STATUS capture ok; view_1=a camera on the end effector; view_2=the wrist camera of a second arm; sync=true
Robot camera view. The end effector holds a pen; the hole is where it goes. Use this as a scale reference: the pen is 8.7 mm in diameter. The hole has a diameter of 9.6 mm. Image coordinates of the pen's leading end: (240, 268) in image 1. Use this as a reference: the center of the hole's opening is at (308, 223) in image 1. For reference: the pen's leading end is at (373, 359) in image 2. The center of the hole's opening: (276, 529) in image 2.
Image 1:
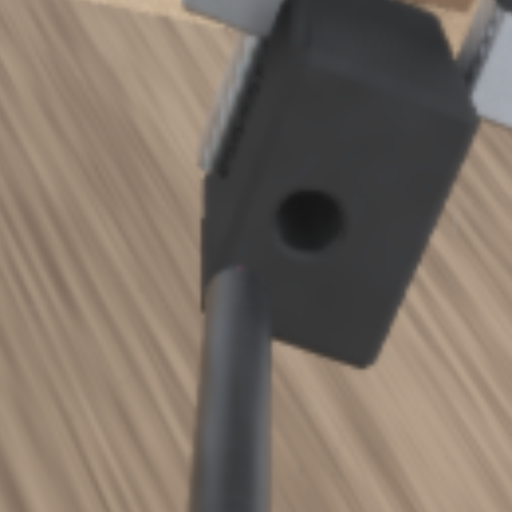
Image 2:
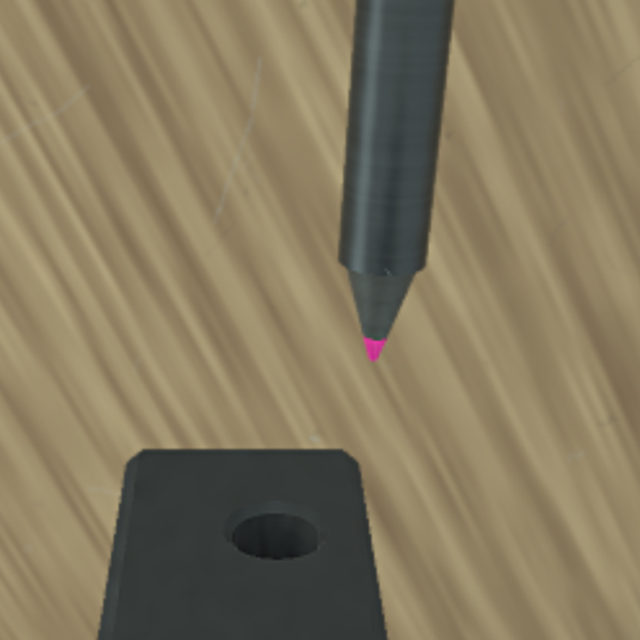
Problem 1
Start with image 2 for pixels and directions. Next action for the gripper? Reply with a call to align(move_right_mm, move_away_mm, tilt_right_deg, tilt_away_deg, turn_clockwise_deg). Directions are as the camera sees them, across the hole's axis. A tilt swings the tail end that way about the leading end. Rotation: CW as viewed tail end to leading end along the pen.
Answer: align(-9.4, -3.5, -1, -1, 0)
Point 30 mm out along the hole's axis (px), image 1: (318, 306)
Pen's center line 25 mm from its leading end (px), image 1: (236, 345)
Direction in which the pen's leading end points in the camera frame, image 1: [0.01, -0.46, 0.89]
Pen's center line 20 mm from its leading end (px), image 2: (390, 162)
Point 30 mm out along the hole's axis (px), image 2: (281, 264)
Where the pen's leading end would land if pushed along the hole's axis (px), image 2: (363, 515)
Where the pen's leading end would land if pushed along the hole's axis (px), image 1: (239, 219)

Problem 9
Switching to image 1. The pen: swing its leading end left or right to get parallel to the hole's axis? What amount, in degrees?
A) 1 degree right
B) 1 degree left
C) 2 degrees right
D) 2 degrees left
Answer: D

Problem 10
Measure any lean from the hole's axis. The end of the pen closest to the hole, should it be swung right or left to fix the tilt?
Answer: It should be swung left.
